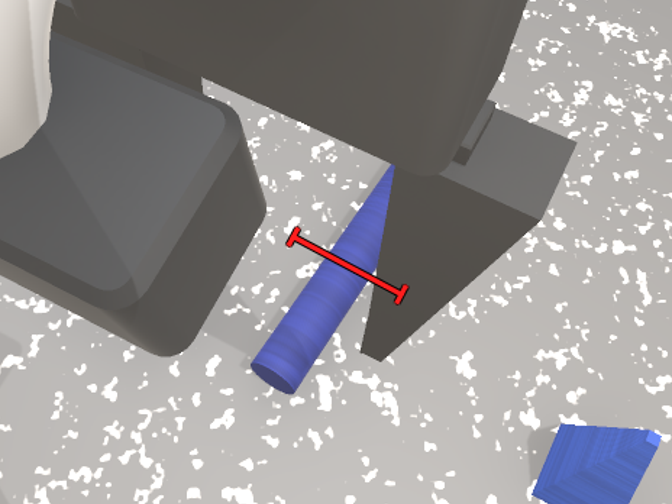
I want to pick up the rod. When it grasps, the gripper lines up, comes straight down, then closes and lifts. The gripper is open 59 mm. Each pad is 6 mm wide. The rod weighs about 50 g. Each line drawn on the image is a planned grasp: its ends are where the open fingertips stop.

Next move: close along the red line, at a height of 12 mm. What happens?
It's held firmly, and lifts cleanly.
